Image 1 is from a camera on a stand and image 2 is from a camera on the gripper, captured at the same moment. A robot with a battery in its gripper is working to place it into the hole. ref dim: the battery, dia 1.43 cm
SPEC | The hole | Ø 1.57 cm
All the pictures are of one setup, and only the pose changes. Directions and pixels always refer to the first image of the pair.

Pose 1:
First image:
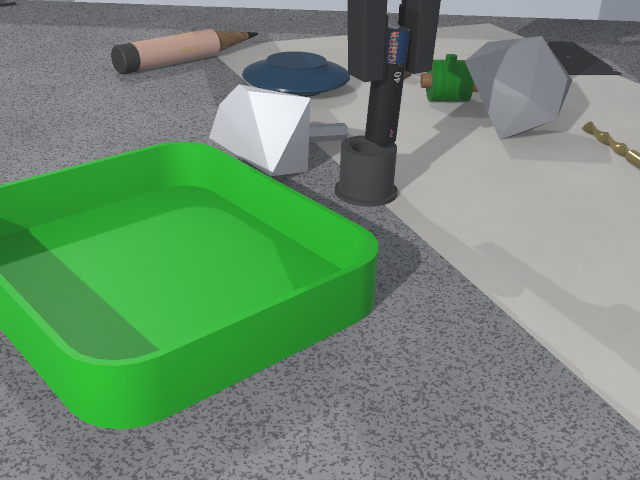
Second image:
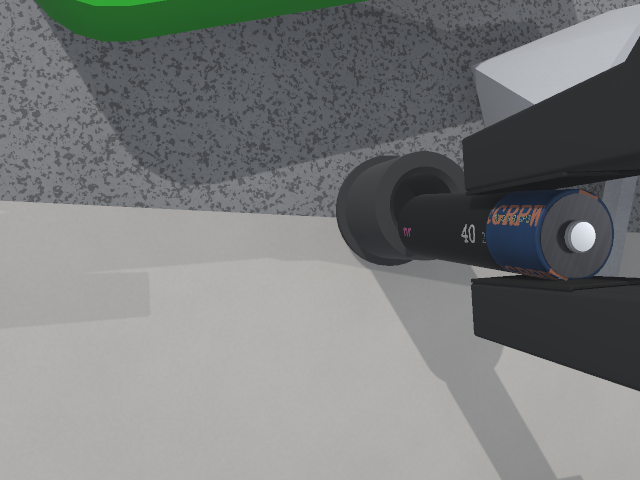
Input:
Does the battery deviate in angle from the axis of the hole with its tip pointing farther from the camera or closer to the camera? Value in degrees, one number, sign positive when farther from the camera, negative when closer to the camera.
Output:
-3

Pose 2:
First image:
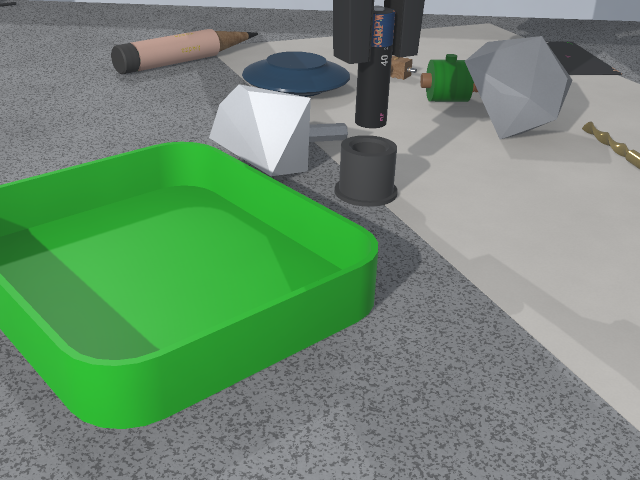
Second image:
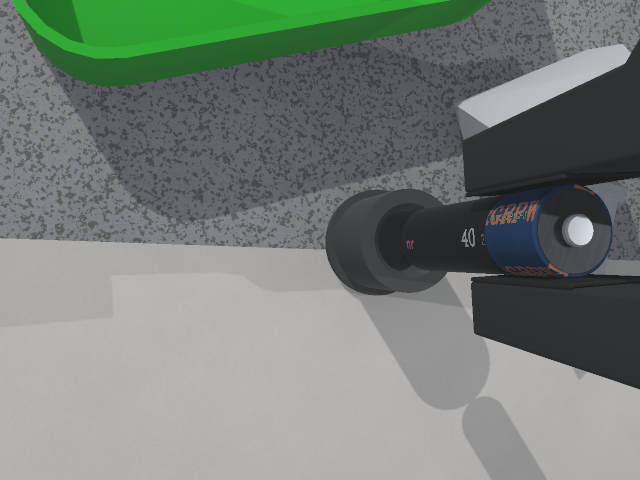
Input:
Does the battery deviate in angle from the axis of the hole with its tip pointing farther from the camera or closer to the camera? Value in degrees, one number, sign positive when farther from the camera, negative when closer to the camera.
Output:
0

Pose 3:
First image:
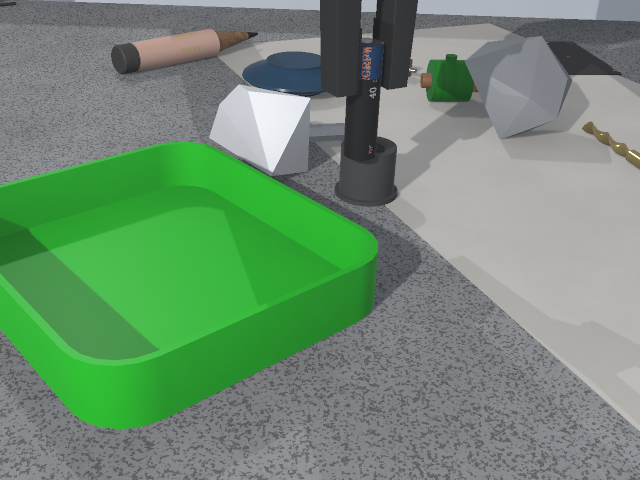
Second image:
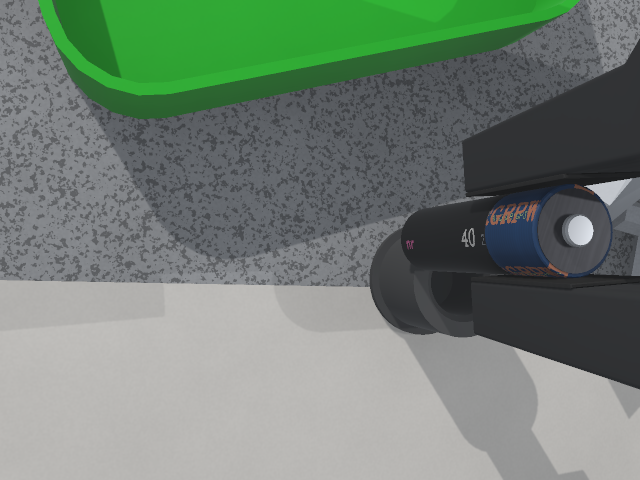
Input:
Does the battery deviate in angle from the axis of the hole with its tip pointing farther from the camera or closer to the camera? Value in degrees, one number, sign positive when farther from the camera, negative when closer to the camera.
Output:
0

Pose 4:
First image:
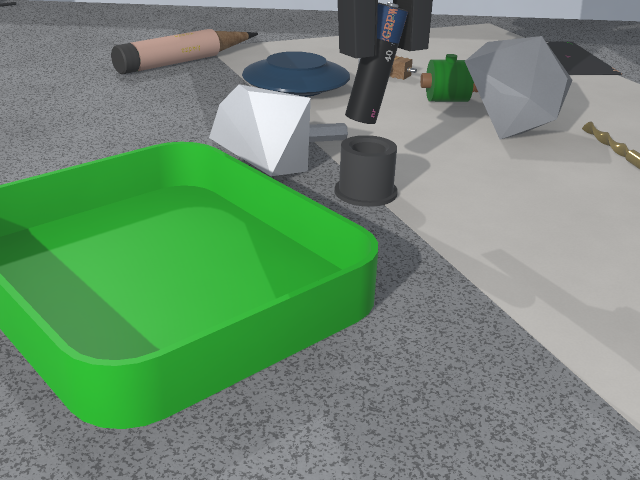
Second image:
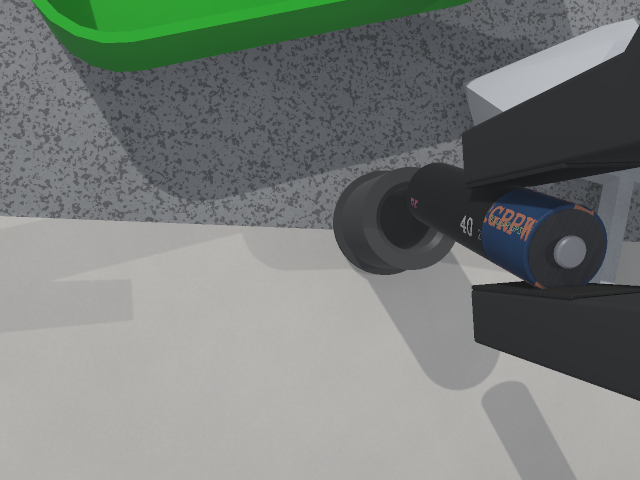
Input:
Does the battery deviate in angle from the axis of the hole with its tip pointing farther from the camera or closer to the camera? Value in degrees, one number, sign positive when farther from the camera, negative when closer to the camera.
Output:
-10

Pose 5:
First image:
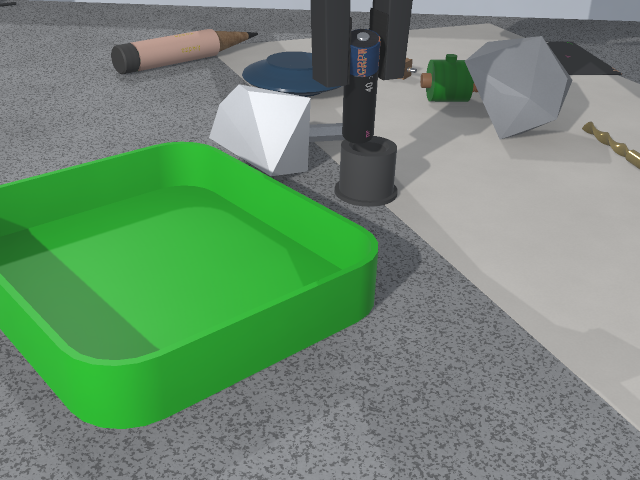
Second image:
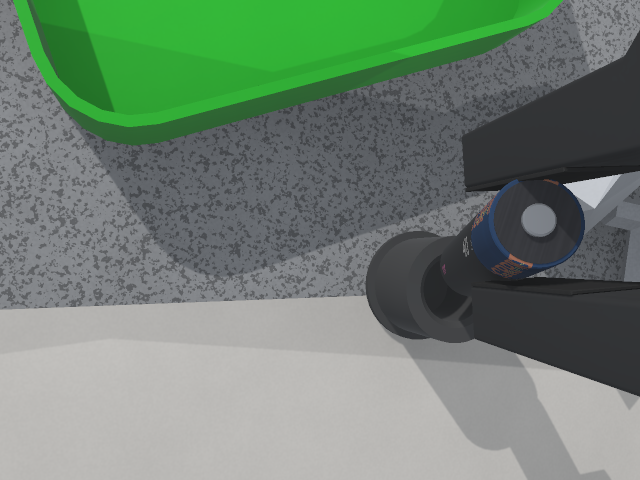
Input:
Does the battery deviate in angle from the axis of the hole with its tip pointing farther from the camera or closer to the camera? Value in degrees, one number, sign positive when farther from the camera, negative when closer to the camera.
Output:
19

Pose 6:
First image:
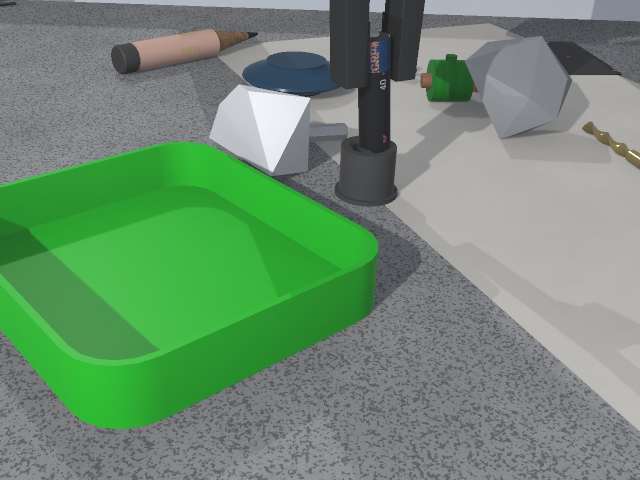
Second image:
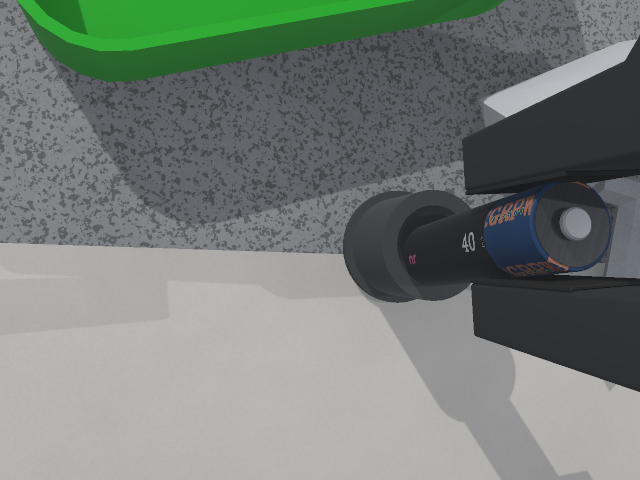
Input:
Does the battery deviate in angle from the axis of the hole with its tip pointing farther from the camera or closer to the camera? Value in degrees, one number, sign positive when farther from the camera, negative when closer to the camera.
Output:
3
